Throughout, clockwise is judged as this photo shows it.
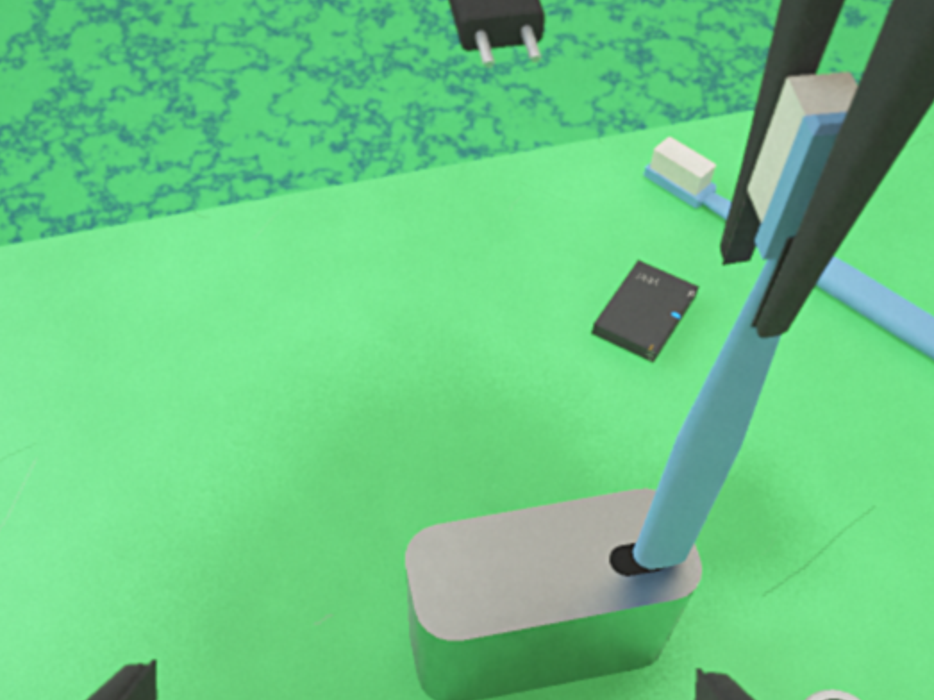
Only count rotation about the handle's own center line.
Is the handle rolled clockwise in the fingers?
Yes
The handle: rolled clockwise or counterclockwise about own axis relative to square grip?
Clockwise
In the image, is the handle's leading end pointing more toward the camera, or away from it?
Away
